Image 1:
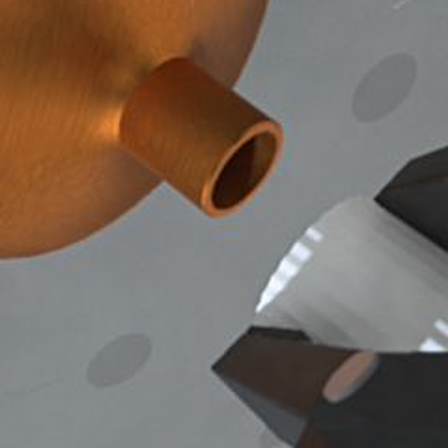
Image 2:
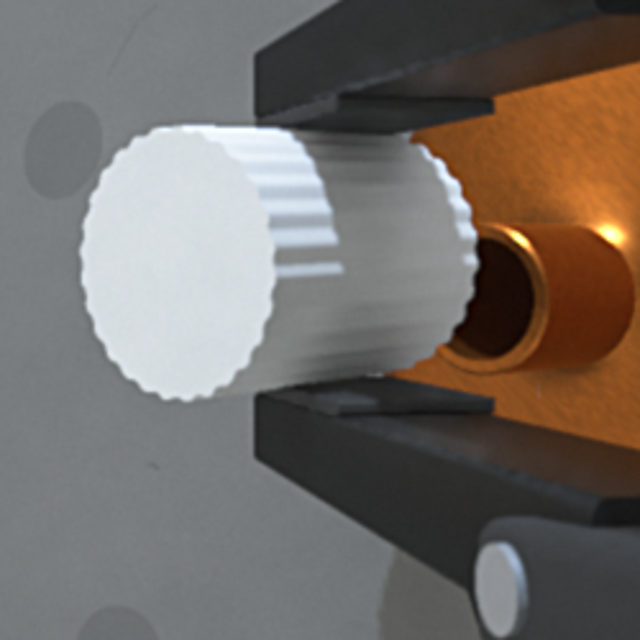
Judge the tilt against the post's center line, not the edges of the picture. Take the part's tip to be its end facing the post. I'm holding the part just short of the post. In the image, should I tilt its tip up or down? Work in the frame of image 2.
Down
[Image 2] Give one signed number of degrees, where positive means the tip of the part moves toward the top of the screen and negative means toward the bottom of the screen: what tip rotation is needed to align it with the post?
-2
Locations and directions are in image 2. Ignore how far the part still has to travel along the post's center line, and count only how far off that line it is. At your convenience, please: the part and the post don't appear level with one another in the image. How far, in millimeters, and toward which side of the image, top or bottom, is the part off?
Toward the top, 4.3 mm
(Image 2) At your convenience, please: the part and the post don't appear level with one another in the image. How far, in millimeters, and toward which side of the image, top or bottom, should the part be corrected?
Toward the bottom, 4.3 mm
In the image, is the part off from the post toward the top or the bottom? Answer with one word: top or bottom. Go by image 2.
top
